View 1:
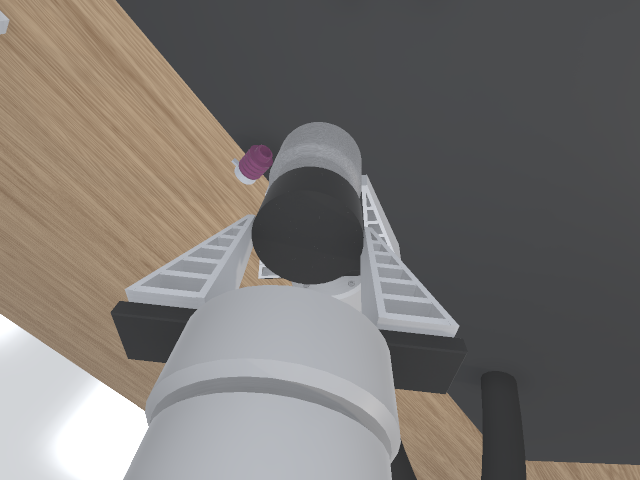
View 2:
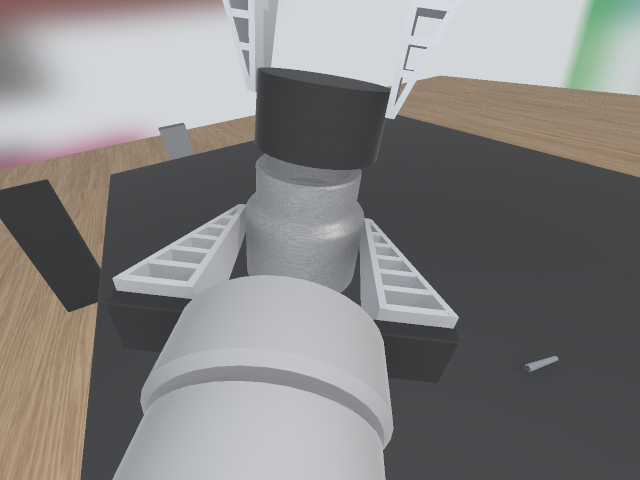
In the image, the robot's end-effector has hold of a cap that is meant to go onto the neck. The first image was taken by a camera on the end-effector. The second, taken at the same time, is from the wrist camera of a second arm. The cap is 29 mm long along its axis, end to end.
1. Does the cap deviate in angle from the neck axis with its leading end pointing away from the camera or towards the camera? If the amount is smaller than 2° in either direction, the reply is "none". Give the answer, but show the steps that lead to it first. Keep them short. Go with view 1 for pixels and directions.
If it were straight, the cap would be seen about 34° from end-on
It's seen about 30° from end-on
Its back end leans 34 - 30 = 4° towards the camera, so its leading end points away from the camera
=> Away
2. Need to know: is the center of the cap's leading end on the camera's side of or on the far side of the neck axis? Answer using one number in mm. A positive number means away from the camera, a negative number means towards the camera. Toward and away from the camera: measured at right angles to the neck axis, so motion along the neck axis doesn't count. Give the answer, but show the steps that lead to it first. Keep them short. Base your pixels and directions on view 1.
View 1: leading end at (312, 212), neck at (310, 207)
View 2: leading end at (316, 149), neck at (309, 164)
Let g be the gap along the axis, d the offset away from view 1's camera, and s the offset to the right in view 1
s ≈ 1.9 mm
In view 1 it looks 2.5 mm out along the axis: 0.55 g + 0.84 d - 0.01 s = 2.5
In view 2 it looks 7.0 mm out along the axis: 0.93 g - 0.34 d - 0.14 s = 7.0
Solving: g = 7.2 mm, d = -1.7 mm
=> -1.7
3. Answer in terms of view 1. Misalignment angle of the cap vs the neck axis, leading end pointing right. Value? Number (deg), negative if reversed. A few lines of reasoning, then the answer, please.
Leading end at (312, 212)
20 mm back along its center line: (308, 232)
If it were straight, that would be at (307, 234)
The difference has a component of 0.6 px right
At about 1.97 px/mm, that's 0.6 / 1.97 = 0.3 mm
Its back end leans asin(0.3 / 20) = 1° that way, so its leading end points left
=> -1
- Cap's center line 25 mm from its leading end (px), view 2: (324, 88)
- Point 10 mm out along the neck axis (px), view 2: (311, 143)
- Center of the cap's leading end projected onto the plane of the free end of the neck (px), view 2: (314, 164)
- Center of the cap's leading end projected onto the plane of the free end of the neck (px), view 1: (313, 206)
